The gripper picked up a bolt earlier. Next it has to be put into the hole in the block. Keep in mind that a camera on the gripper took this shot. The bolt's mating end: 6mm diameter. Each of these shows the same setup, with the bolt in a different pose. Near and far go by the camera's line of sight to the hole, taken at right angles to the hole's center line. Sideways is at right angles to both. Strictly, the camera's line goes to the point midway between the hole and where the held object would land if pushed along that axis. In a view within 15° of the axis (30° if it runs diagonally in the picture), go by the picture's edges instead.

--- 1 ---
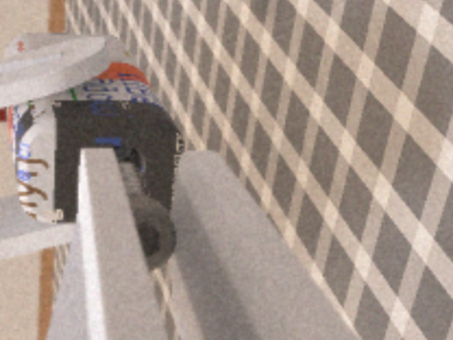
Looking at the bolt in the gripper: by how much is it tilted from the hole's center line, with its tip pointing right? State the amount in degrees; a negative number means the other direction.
2
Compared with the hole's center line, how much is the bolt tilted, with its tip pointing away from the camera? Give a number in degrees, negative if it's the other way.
7
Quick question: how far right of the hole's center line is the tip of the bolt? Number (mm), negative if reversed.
-0.4
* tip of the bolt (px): (124, 179)
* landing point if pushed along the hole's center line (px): (115, 157)
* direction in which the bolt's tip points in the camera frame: [-0.05, -0.33, 0.94]

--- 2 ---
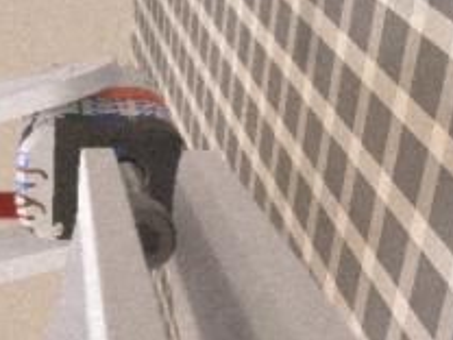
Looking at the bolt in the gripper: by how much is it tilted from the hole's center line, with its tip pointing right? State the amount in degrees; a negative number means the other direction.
0
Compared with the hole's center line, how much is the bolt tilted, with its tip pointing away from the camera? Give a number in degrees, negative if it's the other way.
0
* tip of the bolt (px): (124, 179)
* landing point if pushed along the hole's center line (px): (123, 175)
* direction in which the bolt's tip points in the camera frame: [-0.05, -0.33, 0.94]

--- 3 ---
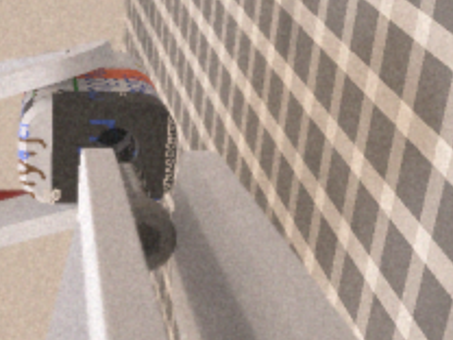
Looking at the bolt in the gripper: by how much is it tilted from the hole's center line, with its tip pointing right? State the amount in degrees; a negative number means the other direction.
0
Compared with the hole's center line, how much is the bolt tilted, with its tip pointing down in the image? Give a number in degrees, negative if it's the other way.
0
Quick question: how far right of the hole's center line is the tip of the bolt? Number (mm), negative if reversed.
0.0
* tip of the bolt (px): (124, 179)
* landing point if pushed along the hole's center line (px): (116, 148)
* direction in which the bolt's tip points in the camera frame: [-0.05, -0.33, 0.94]

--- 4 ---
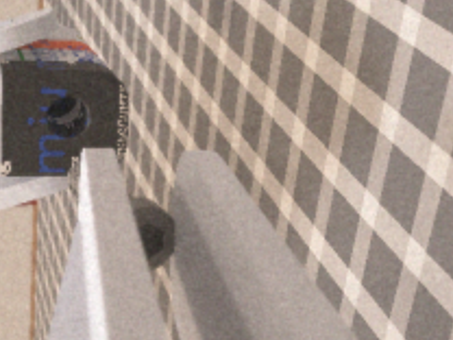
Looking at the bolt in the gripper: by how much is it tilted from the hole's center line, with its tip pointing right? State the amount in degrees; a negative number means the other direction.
-7
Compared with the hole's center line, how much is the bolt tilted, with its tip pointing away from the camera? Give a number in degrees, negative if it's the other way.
-4
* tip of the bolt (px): (84, 177)
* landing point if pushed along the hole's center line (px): (70, 147)
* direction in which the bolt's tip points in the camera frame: [-0.29, -0.34, 0.90]

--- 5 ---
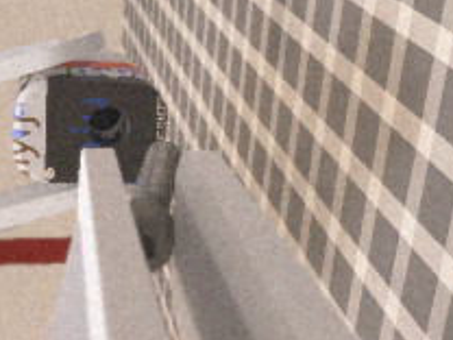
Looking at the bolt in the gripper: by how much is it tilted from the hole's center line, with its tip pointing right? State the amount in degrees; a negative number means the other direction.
13
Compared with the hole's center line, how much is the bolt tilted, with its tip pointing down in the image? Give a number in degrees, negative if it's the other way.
-12
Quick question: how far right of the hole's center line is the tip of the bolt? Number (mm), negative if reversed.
7.3
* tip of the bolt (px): (164, 156)
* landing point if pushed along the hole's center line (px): (146, 126)
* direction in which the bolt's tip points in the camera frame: [0.18, -0.47, 0.86]

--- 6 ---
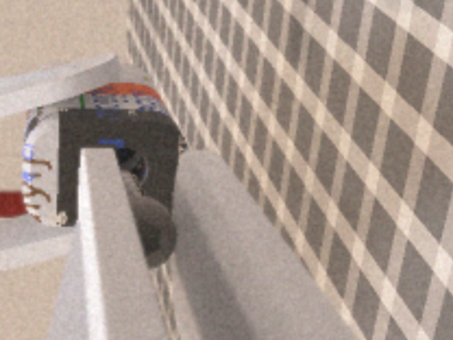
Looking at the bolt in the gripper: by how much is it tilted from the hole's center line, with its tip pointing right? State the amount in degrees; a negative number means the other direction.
-2
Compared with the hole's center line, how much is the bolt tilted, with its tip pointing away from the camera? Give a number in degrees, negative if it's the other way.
3
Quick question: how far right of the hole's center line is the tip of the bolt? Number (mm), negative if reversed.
-1.2
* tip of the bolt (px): (122, 188)
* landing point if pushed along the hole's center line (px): (117, 169)
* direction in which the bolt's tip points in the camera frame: [-0.06, -0.27, 0.96]

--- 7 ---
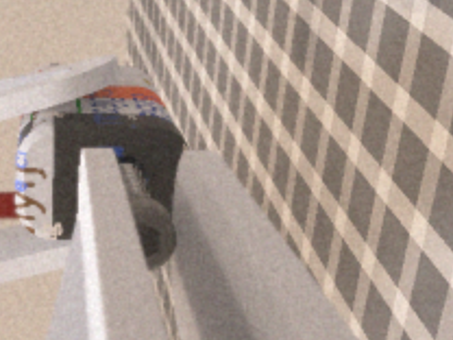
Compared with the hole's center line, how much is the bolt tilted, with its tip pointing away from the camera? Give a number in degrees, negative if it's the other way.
0
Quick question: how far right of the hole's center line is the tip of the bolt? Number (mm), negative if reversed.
0.0
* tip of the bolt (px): (125, 180)
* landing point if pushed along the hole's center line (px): (124, 178)
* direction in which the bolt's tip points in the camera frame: [-0.05, -0.32, 0.94]

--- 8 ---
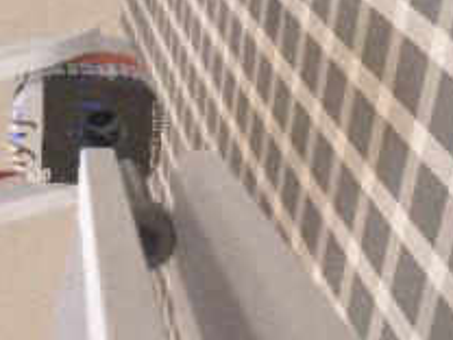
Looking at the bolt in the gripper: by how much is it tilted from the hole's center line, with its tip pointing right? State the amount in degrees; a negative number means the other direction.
0
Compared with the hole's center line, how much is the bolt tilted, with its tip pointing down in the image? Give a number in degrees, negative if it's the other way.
0
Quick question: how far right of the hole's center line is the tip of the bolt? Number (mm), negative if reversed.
1.9
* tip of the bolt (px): (125, 175)
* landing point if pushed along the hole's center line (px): (113, 131)
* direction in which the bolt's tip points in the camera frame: [-0.05, -0.35, 0.94]
